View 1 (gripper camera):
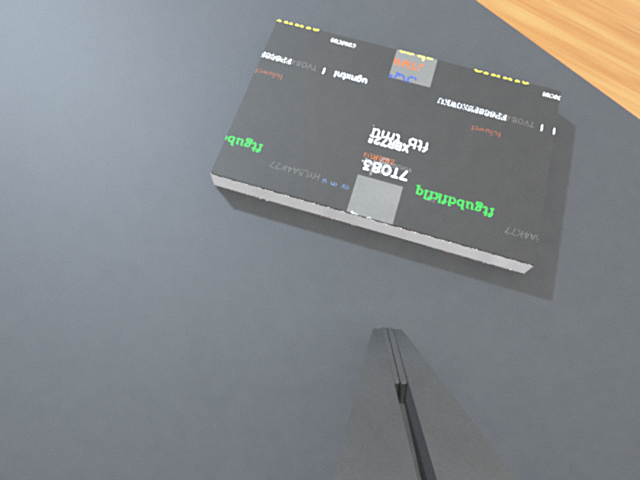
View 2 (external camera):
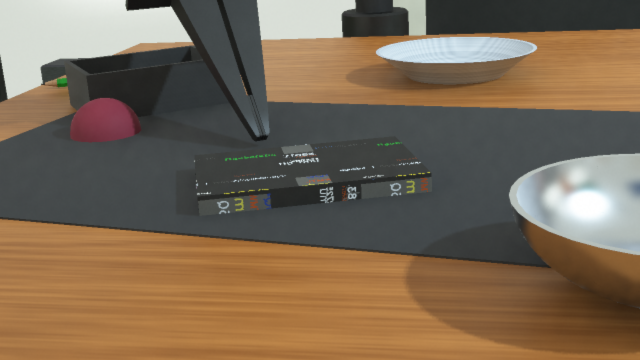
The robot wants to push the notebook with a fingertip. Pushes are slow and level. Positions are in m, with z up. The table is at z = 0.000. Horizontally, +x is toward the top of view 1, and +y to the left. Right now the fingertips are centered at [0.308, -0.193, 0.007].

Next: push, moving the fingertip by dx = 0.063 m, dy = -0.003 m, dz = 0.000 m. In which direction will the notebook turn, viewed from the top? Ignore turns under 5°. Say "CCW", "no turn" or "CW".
no turn

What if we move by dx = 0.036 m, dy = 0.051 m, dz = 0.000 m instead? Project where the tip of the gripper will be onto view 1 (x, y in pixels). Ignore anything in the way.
[247, 240]
